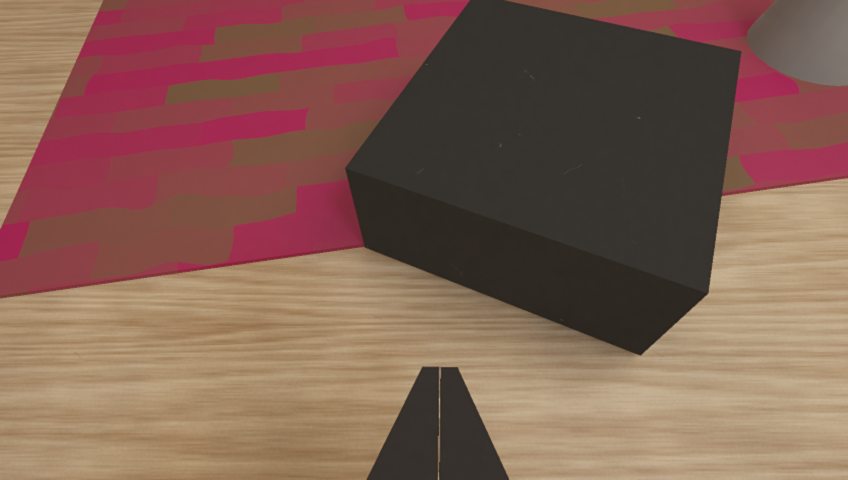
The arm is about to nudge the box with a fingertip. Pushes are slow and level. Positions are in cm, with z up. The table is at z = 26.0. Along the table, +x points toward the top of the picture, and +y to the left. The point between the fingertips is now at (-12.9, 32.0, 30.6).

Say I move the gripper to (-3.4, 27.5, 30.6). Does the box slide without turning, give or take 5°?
Yes

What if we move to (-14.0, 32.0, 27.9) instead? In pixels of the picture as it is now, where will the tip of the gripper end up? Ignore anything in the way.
(440, 451)

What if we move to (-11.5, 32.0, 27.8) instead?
(438, 367)

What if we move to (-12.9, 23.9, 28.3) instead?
(707, 408)
